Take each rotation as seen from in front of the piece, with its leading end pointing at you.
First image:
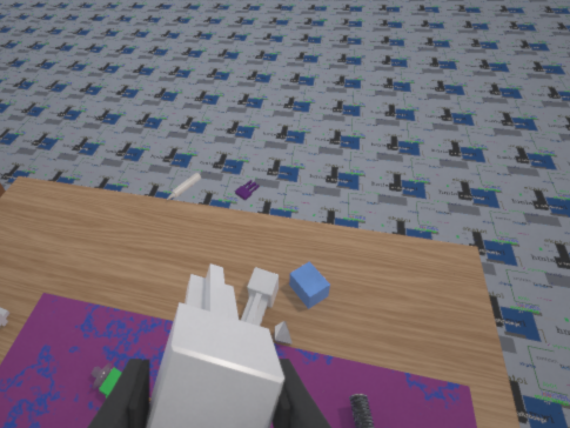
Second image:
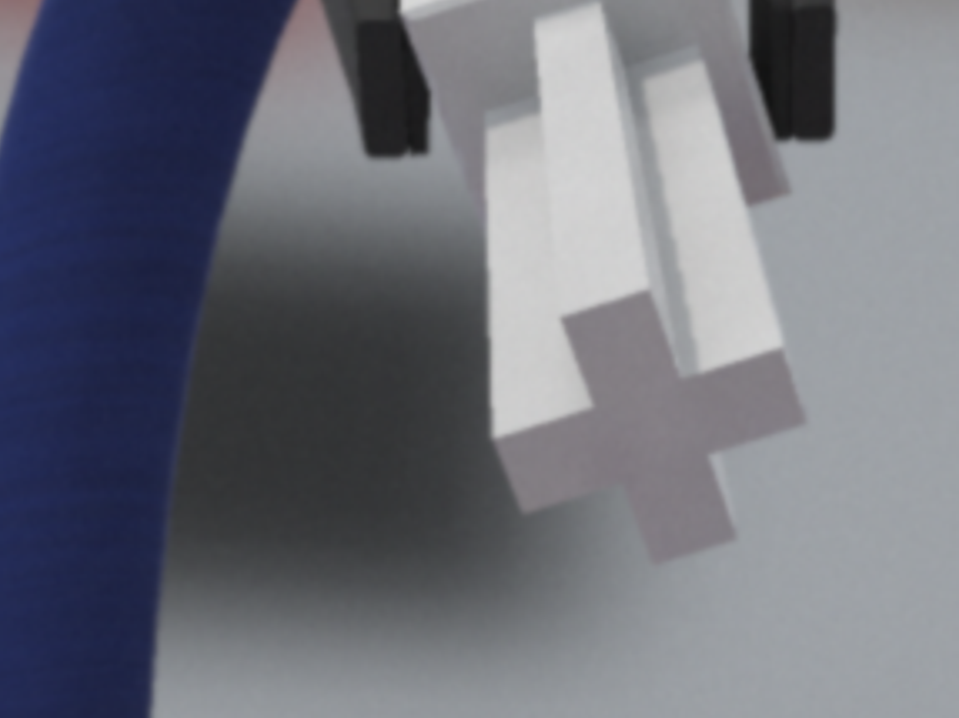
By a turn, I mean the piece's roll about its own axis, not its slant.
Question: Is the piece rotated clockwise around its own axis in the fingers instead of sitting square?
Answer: no
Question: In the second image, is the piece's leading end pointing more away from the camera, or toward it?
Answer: toward
